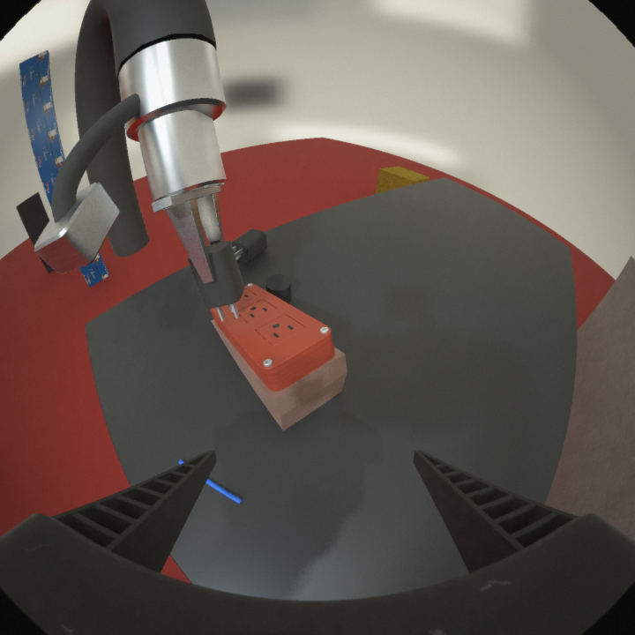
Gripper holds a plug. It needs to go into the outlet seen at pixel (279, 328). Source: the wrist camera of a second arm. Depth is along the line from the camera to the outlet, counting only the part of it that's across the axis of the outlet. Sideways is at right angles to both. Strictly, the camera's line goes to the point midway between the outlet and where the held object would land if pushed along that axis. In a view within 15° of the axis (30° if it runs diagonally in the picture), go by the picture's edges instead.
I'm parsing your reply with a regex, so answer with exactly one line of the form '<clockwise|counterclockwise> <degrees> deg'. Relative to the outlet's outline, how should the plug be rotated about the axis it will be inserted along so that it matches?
counterclockwise 34 deg
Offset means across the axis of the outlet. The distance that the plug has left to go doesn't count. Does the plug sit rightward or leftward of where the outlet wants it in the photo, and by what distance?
Leftward, 32.1 mm
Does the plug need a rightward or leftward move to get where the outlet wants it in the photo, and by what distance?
Rightward, 32.1 mm
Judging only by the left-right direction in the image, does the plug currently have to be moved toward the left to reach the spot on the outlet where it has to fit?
No
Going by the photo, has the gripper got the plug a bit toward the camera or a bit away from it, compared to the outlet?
A bit away from the camera, 31.0 mm.
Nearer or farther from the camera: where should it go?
nearer
